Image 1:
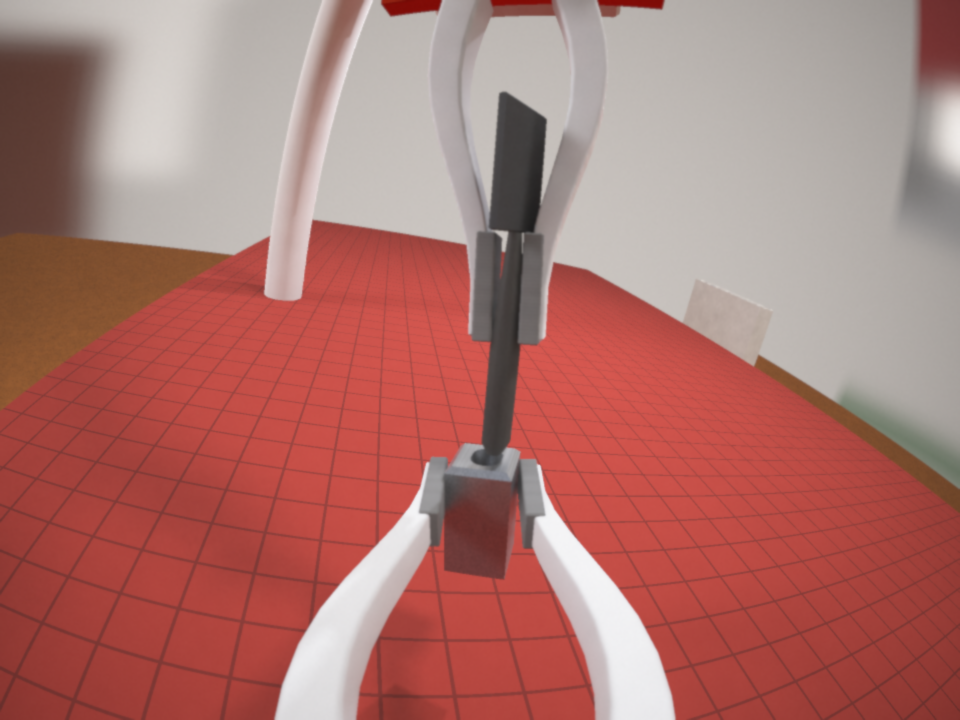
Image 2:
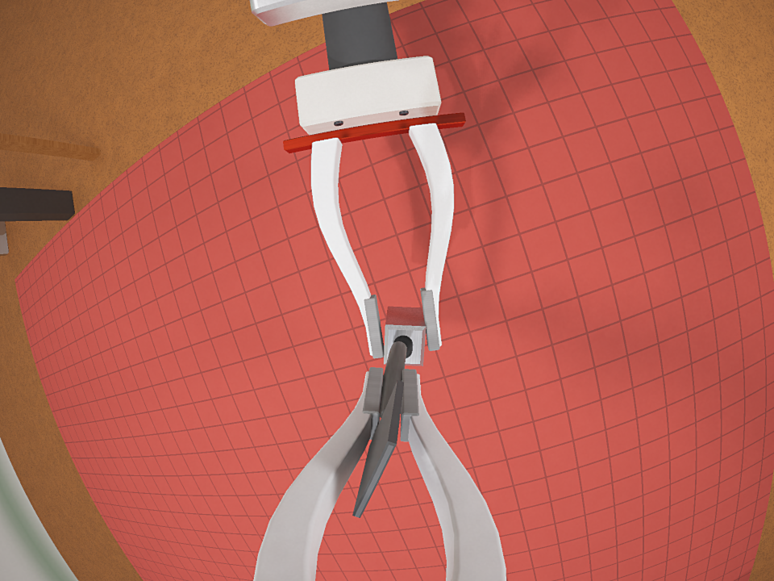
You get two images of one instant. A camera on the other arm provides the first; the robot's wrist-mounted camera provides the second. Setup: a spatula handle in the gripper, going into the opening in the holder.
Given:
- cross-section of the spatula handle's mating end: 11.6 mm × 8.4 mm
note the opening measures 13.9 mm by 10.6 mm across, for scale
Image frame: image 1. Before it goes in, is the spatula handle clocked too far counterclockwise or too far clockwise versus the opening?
clockwise
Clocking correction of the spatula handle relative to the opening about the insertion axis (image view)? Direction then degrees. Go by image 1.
CCW 18 deg
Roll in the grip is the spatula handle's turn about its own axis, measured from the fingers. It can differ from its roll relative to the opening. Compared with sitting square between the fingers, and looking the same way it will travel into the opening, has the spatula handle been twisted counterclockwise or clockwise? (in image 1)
clockwise
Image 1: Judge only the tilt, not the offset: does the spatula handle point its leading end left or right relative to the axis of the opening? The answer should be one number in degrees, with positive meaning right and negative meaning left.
-3
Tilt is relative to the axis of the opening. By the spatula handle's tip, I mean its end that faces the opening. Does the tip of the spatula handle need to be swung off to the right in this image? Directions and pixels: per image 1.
Yes.
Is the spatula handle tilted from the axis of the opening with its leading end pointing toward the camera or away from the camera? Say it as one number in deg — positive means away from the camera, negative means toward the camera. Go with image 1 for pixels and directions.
1
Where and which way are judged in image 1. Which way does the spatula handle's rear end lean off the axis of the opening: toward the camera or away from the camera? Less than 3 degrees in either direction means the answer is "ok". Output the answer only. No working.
ok
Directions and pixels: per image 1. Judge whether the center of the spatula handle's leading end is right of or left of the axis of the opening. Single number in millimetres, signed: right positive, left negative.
3
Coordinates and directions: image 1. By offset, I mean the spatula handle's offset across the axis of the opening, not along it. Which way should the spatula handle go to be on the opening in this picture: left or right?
left
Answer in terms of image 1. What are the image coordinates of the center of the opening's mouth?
(487, 457)
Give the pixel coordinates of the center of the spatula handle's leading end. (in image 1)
(494, 451)
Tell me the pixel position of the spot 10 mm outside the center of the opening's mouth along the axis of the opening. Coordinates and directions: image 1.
(488, 430)
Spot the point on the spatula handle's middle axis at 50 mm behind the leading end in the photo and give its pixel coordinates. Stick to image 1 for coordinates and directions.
(509, 304)
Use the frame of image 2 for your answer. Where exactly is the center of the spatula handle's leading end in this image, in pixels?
(398, 349)
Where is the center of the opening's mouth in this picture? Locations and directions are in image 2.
(403, 347)
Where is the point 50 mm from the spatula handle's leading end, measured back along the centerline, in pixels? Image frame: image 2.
(390, 389)
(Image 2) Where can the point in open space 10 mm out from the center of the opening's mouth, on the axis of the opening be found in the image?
(403, 353)
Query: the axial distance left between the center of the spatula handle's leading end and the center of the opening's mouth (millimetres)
2 mm
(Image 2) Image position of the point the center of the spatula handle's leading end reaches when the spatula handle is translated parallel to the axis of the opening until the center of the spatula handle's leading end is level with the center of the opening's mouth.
(398, 347)
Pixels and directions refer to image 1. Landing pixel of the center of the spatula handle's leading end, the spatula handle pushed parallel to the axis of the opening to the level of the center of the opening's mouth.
(494, 457)
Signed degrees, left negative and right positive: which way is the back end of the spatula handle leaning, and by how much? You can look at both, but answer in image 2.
-3°
